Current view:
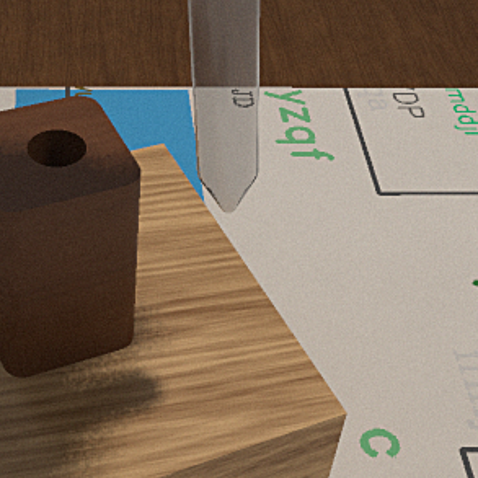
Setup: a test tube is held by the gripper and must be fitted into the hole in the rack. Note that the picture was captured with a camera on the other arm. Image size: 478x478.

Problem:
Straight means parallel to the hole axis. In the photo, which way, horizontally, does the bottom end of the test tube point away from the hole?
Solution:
Right
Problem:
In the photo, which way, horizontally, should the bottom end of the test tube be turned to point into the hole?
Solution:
Left
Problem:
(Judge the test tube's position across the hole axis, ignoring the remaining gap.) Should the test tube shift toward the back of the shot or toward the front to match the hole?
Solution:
Toward the back
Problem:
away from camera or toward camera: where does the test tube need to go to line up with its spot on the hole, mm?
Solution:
away from camera, 17.5 mm
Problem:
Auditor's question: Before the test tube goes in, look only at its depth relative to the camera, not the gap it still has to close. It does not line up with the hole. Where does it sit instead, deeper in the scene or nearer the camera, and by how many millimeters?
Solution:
Nearer the camera, 17.5 mm
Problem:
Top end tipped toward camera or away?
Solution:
toward
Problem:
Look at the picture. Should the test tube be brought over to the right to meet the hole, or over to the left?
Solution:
left
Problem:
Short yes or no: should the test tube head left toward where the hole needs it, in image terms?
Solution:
Yes
